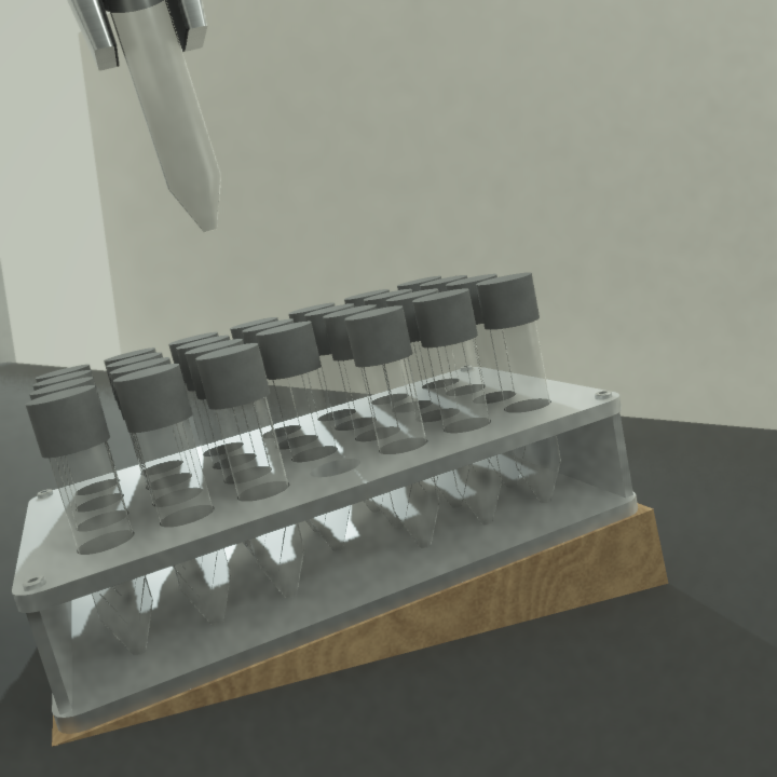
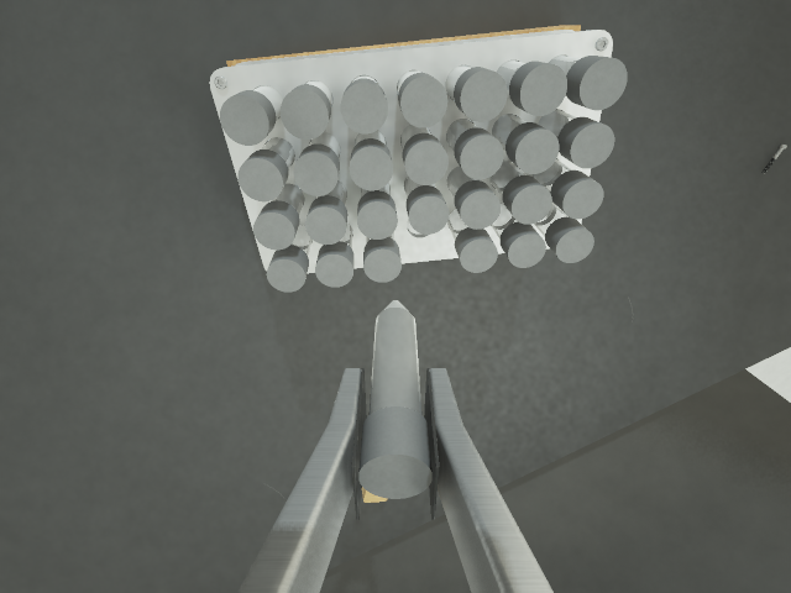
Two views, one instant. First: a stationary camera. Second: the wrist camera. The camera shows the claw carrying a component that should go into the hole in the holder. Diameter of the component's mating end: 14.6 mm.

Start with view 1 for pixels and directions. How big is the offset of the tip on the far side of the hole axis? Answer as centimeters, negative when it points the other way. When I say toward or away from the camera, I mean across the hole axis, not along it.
-0.3
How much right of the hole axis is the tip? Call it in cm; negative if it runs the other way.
-1.8
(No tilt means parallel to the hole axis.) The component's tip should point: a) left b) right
a
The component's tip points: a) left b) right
b
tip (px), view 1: (210, 230)
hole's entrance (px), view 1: (335, 467)
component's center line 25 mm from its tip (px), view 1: (180, 138)
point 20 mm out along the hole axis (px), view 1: (319, 403)
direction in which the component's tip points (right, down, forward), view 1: [0.27, 0.94, 0.20]
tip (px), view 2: (395, 303)
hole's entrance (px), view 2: (420, 225)
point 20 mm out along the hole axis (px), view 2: (425, 241)
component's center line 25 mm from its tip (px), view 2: (395, 344)
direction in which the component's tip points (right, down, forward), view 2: [0.00, -0.54, 0.84]
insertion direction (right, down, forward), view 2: [-0.06, -0.55, 0.83]
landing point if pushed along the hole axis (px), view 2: (387, 226)
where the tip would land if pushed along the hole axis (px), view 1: (276, 485)
